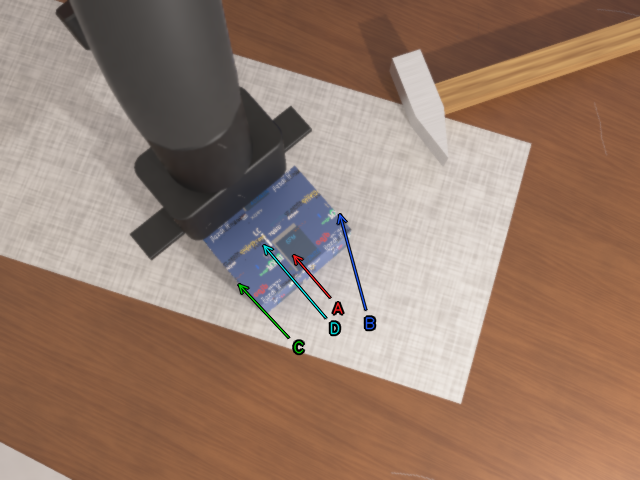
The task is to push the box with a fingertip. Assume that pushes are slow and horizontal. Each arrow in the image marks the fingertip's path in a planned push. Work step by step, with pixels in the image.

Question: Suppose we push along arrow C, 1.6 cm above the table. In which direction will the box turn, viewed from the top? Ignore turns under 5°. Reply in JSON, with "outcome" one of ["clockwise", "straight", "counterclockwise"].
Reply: Center of mass: [279, 242]
Path: [288, 337] to [239, 285]
Looking along the push, its line passes 4.0 cm left of the center of mass.
Pushing on the left turns it clockwise.
Answer: {"outcome": "clockwise"}
